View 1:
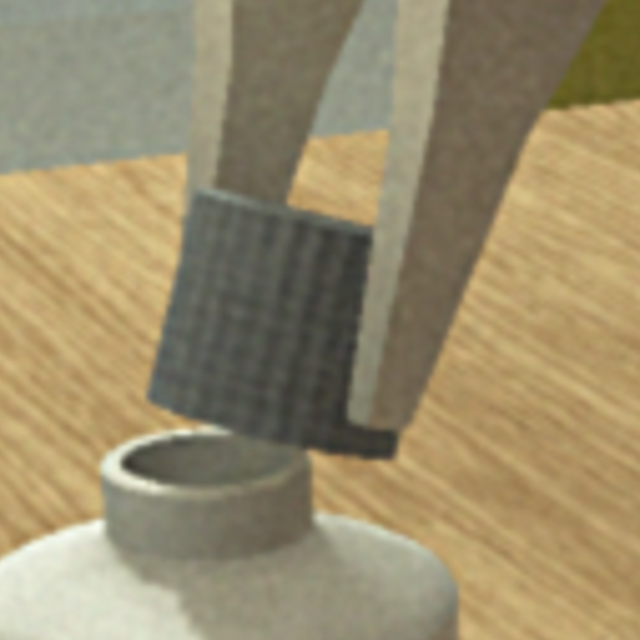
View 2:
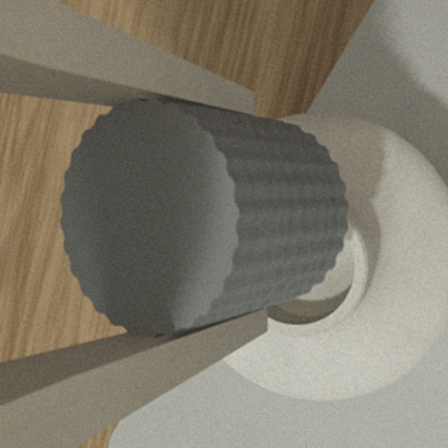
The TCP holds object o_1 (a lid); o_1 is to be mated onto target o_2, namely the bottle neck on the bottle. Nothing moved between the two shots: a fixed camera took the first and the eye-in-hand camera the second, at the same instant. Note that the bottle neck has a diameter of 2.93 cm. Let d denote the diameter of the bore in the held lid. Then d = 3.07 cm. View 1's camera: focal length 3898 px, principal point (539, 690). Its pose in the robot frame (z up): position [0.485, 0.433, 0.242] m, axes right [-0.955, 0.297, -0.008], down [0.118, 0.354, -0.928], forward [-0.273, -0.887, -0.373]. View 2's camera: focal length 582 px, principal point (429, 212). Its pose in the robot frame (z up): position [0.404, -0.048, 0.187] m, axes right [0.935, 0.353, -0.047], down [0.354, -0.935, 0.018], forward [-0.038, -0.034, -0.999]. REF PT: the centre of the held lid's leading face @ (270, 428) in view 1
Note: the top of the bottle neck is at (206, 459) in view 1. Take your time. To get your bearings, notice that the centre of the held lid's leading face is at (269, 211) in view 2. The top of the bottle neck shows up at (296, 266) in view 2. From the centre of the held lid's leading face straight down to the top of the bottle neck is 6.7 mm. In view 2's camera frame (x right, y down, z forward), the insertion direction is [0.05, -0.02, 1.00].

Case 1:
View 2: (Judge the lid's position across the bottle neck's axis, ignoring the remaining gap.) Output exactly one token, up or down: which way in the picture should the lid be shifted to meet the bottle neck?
down

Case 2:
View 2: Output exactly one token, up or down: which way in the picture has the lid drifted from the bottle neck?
up

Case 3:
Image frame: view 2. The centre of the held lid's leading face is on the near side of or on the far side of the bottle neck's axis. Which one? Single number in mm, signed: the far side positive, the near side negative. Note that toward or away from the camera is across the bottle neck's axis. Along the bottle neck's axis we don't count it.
0.8

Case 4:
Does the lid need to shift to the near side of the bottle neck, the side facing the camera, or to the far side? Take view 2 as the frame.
near

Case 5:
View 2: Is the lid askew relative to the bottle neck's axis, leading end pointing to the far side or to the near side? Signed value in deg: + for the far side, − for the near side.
-19

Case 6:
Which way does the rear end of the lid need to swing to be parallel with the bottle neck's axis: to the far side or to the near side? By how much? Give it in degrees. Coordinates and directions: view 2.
near side, 19°
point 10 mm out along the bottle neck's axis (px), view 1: (203, 391)
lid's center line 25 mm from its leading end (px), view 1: (313, 251)
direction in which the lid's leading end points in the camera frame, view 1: [-0.24, 0.96, 0.15]
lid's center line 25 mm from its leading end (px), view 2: (167, 217)
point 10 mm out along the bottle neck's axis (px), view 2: (281, 272)
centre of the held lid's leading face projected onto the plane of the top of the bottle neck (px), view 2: (280, 210)
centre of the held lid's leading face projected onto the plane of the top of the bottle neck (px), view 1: (272, 474)

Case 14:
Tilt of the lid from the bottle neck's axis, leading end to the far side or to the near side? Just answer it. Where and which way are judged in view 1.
near side
